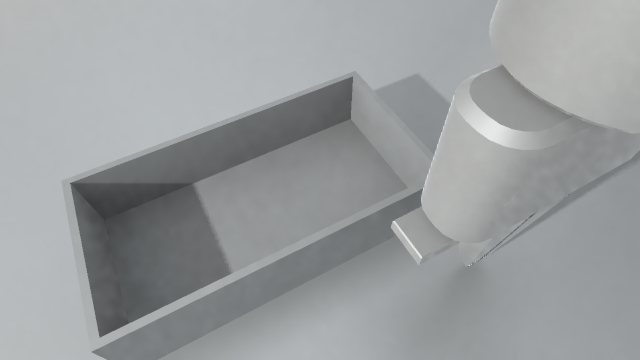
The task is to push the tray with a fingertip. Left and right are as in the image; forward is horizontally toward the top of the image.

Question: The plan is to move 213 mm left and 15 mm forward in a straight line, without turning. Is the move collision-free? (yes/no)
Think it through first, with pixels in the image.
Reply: Path of the gripper's tip: [473, 257] to [99, 237]
Height above the table: 6 mm to 6 mm
After 51 mm, a finger hits the tray at [406, 196].
Answer: no
